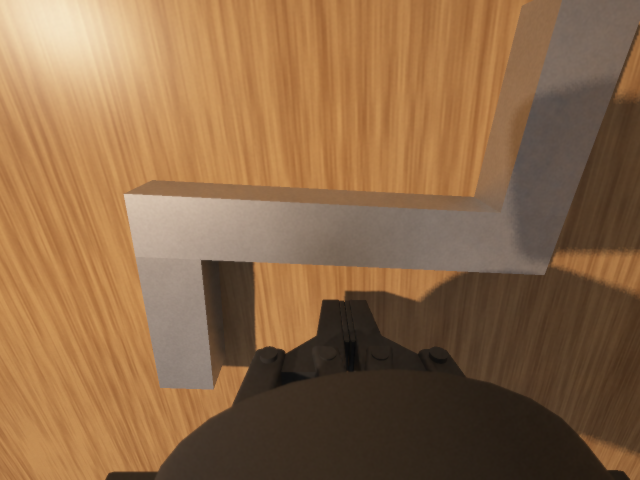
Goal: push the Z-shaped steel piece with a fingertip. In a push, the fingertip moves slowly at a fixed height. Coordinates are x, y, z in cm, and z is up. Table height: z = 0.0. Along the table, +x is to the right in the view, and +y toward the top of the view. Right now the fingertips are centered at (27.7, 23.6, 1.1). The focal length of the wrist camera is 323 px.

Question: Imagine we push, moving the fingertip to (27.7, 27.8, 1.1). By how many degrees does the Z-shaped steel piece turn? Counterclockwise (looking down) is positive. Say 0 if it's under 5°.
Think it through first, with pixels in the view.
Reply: The push goes from (343, 315) to (348, 199).
In the view, it goes mostly up.
The center of mass is at (344, 226).
The push's line passes through the center of mass.
Pushing up, through the center of mass, slides it with almost no turn.
Answer: 0

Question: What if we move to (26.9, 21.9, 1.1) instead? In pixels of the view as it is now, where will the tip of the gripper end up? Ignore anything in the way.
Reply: (320, 354)
